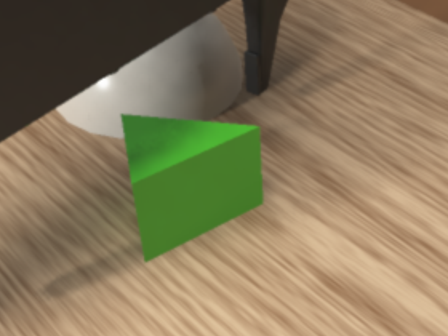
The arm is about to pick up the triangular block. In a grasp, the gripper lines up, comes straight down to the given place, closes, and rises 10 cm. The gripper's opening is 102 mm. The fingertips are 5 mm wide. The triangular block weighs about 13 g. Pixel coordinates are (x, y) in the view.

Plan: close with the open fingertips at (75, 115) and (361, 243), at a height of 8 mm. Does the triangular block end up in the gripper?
Yes
